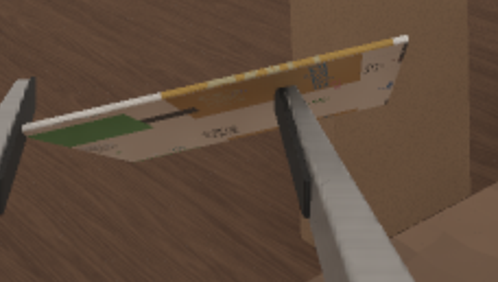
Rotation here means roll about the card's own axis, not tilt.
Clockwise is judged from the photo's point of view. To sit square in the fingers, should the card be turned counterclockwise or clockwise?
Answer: clockwise
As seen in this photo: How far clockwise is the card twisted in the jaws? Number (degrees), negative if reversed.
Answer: -12.4
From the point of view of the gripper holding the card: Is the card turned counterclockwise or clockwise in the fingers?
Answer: counterclockwise
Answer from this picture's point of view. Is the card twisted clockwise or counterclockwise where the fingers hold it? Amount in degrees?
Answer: counterclockwise, 12.4 deg
